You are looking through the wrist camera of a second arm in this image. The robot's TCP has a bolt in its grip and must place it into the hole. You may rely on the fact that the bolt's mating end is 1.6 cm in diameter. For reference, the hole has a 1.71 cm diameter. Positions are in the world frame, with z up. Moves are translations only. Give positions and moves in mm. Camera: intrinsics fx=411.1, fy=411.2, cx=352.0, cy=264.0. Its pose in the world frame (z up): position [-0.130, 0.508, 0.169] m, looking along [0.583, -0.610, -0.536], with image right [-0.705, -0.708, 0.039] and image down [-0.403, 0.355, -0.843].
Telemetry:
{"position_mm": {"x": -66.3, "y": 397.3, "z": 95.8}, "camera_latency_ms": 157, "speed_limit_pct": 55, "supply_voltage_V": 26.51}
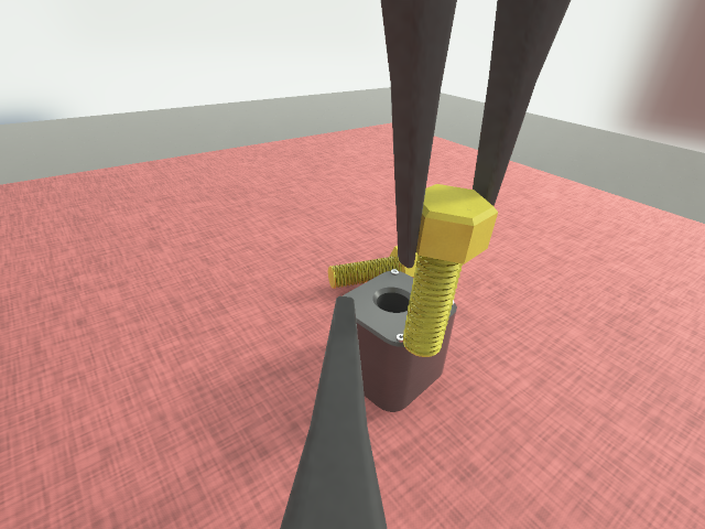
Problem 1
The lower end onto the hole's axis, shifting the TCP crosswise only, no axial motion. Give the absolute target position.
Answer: {"x": -33.0, "y": 374.3, "z": 95.8}
